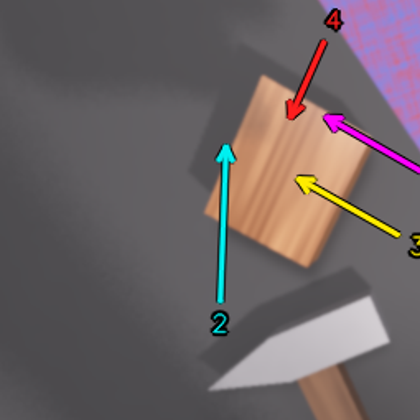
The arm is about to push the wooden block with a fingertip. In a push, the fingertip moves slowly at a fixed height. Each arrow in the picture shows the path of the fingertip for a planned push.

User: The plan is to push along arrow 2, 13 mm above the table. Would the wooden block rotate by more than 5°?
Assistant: Yes.
